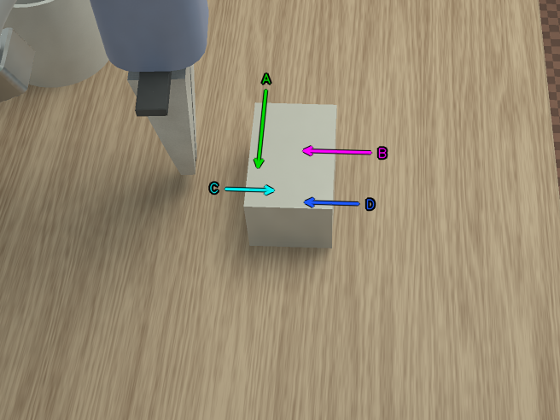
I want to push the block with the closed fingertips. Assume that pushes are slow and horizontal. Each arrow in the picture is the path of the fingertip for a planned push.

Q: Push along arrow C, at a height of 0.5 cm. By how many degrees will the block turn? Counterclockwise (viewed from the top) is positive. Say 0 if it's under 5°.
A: 0
